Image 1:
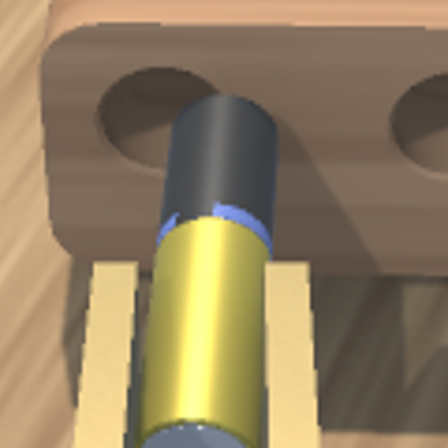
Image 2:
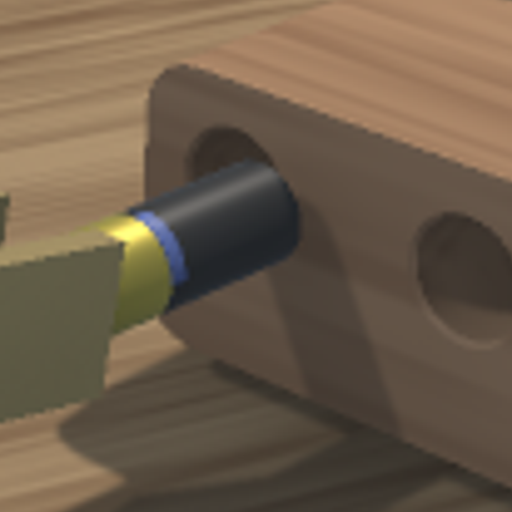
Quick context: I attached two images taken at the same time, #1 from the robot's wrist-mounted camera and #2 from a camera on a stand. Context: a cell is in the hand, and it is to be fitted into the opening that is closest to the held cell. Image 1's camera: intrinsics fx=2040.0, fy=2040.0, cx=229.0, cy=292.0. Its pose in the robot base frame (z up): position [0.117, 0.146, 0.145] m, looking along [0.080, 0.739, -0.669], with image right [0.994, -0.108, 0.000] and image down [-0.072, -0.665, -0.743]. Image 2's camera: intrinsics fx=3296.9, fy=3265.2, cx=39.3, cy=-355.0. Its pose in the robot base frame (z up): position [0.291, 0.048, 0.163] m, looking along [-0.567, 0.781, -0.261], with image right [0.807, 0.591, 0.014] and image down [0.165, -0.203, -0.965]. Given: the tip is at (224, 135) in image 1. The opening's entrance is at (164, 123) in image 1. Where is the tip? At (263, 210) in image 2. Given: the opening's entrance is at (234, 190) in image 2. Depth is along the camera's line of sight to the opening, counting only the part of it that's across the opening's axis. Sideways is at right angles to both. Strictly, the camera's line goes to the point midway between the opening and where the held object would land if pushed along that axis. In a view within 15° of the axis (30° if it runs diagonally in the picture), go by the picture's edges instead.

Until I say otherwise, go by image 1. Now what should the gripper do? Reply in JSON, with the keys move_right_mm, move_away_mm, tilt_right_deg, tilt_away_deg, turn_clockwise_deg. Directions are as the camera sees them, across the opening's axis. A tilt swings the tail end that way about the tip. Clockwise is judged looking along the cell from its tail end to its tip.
{"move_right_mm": -6.0, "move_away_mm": 1.0, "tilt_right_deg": 2, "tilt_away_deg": 0, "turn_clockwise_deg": 0}
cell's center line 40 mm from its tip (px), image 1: (198, 431)
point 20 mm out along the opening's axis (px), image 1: (153, 256)
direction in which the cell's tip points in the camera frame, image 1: [0.05, -0.67, 0.74]
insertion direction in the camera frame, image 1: [0.02, -0.67, 0.74]
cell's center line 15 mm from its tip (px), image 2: (158, 255)
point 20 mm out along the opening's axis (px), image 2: (98, 251)
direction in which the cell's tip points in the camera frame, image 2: [0.71, -0.17, 0.68]
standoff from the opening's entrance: 2.7 mm
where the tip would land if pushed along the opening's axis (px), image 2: (281, 202)
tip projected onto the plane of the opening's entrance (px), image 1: (225, 119)
